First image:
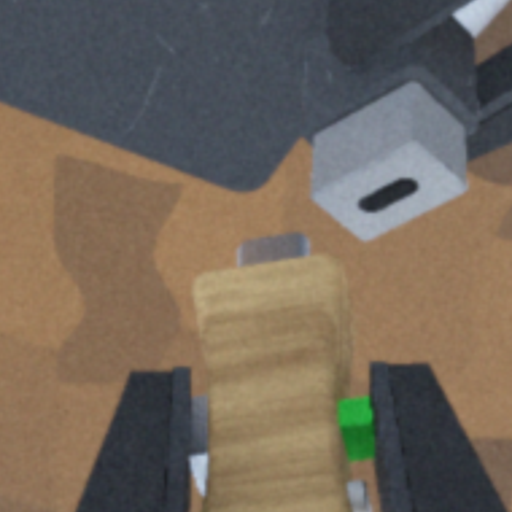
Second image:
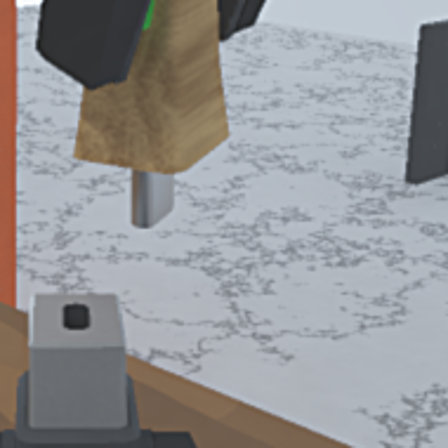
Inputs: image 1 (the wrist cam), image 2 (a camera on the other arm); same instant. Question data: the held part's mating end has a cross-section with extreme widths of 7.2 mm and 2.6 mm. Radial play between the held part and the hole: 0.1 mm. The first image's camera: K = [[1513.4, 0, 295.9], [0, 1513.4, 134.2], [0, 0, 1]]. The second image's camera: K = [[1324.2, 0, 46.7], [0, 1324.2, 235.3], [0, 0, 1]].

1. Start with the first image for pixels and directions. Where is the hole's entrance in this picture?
(388, 195)
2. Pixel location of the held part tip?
(274, 244)
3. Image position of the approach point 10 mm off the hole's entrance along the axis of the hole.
(387, 269)
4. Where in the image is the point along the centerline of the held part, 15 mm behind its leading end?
(277, 362)
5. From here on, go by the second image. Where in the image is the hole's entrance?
(76, 316)
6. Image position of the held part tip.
(152, 216)
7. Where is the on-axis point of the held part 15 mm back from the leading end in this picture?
(152, 80)
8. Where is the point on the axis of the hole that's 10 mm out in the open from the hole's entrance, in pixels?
(76, 223)
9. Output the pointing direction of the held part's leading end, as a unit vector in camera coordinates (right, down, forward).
[0.03, 0.92, 0.39]
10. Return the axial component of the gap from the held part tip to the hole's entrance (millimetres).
8
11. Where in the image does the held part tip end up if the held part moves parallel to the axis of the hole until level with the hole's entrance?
(151, 288)
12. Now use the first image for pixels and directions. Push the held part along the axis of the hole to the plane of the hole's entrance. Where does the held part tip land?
(278, 184)
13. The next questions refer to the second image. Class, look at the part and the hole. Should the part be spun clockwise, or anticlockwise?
anticlockwise
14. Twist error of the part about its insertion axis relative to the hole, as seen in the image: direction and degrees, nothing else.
clockwise 29°
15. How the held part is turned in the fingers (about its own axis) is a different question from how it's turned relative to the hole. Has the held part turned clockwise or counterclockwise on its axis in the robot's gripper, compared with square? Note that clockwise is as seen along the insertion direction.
Counterclockwise
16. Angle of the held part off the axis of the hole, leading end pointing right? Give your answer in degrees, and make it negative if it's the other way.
1
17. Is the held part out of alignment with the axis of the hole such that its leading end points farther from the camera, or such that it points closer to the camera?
Farther
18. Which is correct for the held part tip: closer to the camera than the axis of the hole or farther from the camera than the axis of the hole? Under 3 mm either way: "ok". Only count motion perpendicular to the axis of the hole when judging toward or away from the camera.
Farther
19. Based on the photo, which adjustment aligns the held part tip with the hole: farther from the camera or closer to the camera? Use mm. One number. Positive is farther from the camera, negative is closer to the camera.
-9
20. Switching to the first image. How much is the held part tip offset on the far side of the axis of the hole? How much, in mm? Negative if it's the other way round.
-1
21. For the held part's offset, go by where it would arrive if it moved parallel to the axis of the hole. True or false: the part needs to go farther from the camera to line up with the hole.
True
